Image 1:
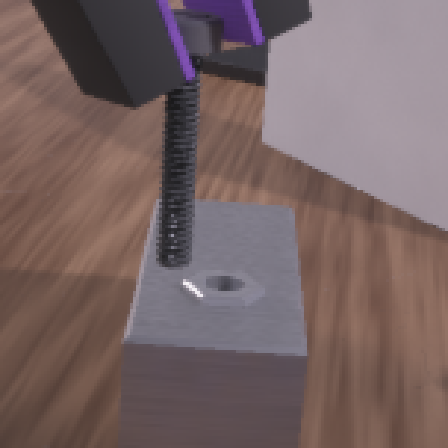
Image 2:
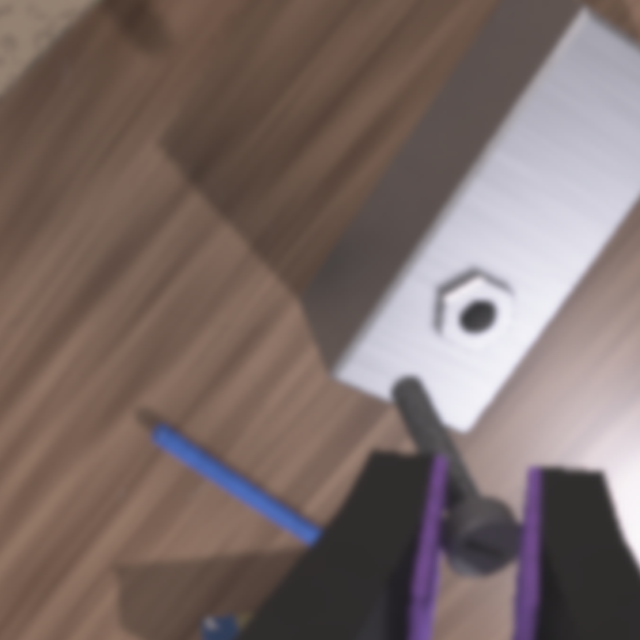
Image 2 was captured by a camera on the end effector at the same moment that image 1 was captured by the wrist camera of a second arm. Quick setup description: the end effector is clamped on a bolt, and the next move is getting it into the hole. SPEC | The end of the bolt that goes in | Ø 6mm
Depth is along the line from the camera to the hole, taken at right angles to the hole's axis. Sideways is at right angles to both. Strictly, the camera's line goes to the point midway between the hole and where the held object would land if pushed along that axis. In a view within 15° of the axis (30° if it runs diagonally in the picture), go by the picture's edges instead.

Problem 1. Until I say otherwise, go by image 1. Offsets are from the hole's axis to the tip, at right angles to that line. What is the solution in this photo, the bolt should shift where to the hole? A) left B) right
B

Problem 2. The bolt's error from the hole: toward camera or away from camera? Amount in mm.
Toward camera, 14 mm.

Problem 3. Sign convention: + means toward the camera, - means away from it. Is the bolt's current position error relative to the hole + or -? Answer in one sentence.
The error is +.

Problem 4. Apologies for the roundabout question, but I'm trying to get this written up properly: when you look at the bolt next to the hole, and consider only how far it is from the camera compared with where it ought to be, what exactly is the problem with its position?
It's too close to the camera
